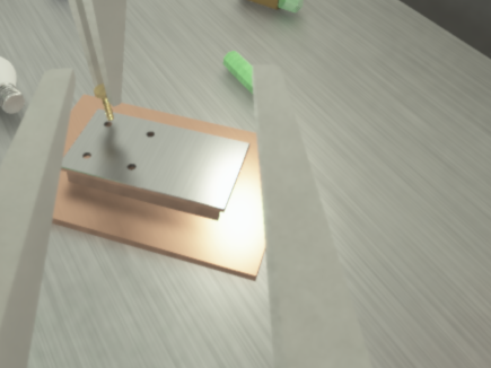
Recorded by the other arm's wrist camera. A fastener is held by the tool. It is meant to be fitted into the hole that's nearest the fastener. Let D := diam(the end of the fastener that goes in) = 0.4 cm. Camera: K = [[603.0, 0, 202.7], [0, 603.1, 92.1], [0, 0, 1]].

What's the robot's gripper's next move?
Swing the fastener's rear end 6° right, pivoting on its bottom. Shift the fastener 2.0 mm left and 1.0 mm towards the camera. Then slide it straight in.
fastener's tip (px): (110, 118)
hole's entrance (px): (107, 124)
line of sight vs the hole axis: 48°
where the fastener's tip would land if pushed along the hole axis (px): (111, 122)
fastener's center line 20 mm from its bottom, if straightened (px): (107, 90)
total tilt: 7°
